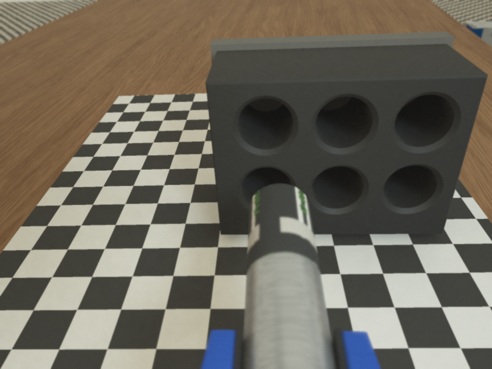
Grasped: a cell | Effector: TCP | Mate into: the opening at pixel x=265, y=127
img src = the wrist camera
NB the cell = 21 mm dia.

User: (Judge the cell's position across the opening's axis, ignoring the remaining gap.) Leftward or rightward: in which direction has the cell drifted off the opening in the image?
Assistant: Rightward
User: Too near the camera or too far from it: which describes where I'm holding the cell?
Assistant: Too far from it.
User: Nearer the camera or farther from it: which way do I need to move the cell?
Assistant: Nearer the camera.
